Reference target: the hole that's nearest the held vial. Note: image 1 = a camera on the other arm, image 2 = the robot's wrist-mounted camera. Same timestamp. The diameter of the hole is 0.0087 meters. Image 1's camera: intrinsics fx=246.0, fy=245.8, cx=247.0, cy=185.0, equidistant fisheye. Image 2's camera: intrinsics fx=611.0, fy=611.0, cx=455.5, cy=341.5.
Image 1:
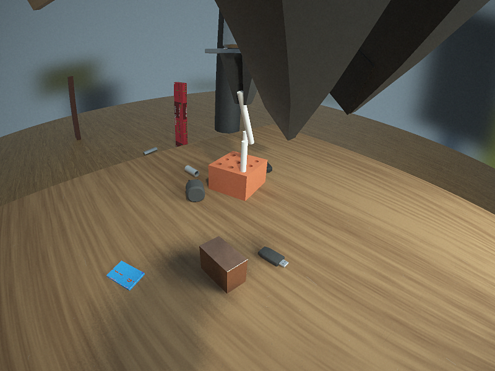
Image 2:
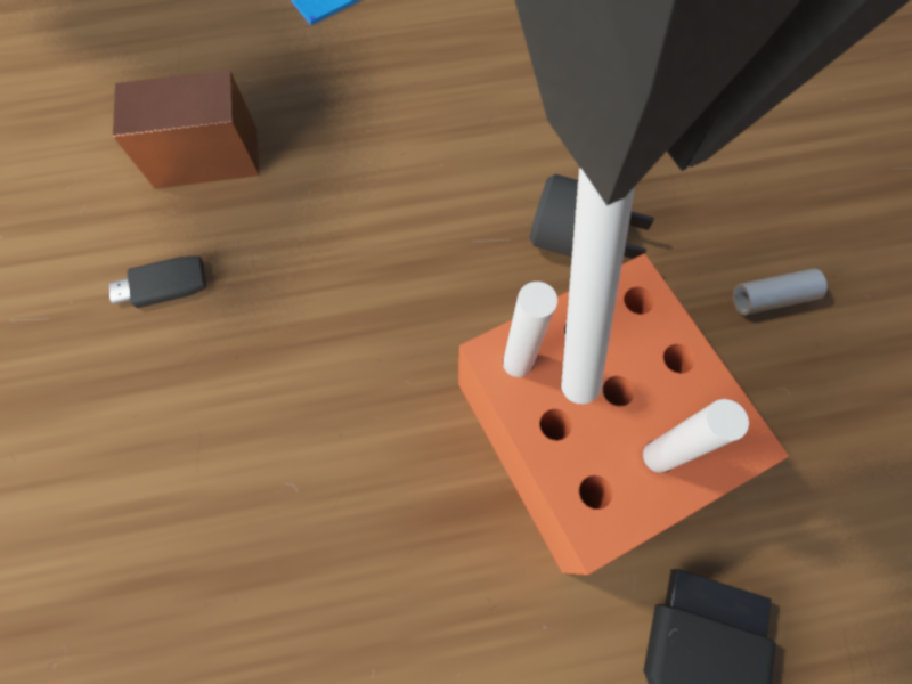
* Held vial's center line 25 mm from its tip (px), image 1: [247, 127]
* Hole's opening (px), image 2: [555, 424]
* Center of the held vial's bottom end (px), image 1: [251, 142]
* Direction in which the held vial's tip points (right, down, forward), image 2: [0.08, 0.65, 0.76]
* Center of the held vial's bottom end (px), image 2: [581, 389]
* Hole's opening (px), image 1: [249, 165]
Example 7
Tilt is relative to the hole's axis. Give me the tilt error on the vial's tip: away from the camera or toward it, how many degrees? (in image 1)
Away from the camera, 16°
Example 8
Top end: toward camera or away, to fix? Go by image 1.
away
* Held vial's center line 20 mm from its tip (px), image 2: [589, 326]
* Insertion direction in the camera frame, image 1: [-0.06, 0.87, 0.49]
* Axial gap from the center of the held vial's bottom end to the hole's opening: 34.4 mm
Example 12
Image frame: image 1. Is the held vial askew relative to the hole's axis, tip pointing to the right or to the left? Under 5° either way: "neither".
Right
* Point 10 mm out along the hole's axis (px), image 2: [561, 416]
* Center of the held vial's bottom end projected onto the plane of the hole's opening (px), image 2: [556, 424]
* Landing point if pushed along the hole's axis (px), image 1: [249, 165]
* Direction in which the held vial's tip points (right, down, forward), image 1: [0.18, 0.70, 0.69]
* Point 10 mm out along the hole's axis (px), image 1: [250, 159]
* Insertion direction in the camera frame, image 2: [0.00, 0.34, 0.94]
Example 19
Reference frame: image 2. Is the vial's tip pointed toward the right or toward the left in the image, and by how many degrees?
Toward the right, 5°
